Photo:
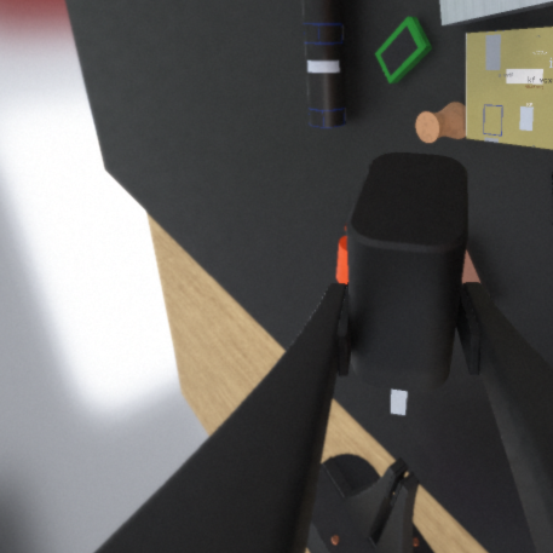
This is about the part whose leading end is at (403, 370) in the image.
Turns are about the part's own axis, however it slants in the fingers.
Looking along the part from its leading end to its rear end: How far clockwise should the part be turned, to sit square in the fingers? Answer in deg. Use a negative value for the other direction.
8

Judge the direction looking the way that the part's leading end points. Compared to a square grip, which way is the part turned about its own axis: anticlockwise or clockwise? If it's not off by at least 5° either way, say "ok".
Clockwise

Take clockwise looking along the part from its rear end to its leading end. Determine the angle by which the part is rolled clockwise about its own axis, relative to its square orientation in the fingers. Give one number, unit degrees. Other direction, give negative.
8

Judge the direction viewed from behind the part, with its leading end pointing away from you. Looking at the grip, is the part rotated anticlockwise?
No
